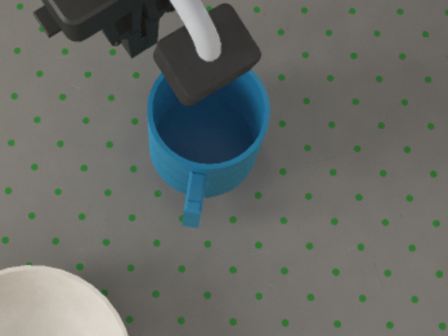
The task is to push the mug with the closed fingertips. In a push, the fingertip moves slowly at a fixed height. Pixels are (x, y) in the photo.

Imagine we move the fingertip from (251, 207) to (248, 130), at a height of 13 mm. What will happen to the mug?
It slides, and turns counterclockwise by about 35° (seen from above).
